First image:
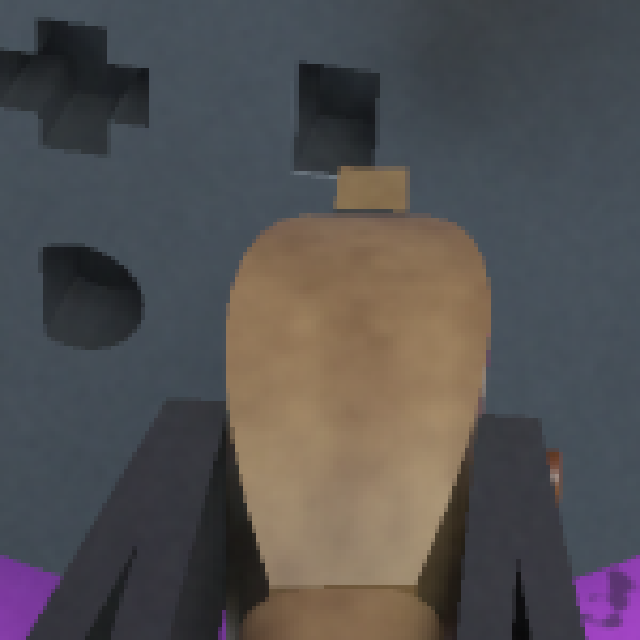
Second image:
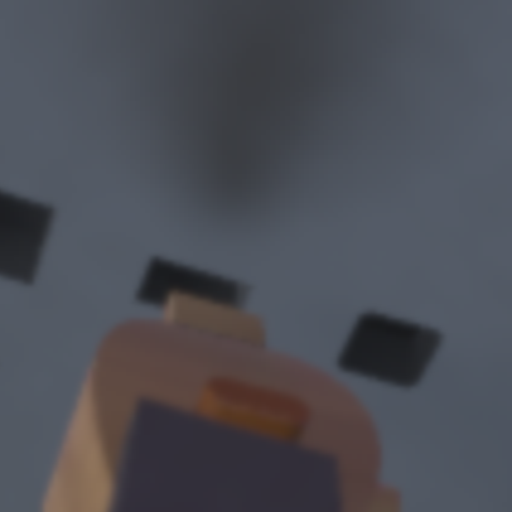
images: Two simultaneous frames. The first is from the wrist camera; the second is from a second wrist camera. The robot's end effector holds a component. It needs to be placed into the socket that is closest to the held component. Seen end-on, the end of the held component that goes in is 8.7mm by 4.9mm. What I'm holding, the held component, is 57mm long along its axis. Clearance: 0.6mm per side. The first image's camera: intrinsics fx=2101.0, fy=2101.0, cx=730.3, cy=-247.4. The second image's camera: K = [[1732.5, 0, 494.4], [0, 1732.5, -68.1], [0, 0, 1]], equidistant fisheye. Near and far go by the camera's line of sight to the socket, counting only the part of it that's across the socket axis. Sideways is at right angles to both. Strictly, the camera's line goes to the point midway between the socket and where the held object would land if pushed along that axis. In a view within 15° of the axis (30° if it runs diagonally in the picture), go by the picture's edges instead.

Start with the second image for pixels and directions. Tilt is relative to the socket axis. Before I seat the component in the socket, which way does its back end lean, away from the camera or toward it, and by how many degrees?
Toward the camera, by 10 degrees.
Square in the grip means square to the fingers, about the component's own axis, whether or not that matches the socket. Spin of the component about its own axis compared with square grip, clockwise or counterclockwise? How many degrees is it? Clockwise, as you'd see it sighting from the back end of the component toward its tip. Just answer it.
0°
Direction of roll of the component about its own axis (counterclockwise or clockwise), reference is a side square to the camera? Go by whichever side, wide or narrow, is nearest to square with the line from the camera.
Clockwise
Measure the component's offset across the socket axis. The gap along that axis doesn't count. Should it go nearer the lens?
No
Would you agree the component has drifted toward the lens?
Yes
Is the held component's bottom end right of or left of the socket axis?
Right
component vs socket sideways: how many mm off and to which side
2 mm, right
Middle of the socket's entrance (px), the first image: (334, 123)
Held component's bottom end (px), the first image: (372, 213)
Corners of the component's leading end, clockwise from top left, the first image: (340, 167), (406, 168), (402, 258), (338, 257)
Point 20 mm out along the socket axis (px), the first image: (262, 295)
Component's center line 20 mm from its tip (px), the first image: (357, 417)
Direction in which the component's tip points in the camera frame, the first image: [-0.10, -0.46, 0.88]
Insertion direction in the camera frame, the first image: [0.08, -0.42, 0.90]
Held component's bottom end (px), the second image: (210, 324)
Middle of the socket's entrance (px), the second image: (193, 293)
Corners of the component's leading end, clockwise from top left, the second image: (174, 291), (261, 316), (245, 356), (159, 332)
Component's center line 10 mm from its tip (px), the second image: (209, 388)
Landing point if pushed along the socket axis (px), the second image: (217, 261)
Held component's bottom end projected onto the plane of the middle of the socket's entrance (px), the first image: (398, 142)
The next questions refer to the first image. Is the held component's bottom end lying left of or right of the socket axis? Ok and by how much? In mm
5 mm right
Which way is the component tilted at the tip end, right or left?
Left
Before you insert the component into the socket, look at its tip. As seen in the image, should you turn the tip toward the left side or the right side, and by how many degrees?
The right side, 10 degrees
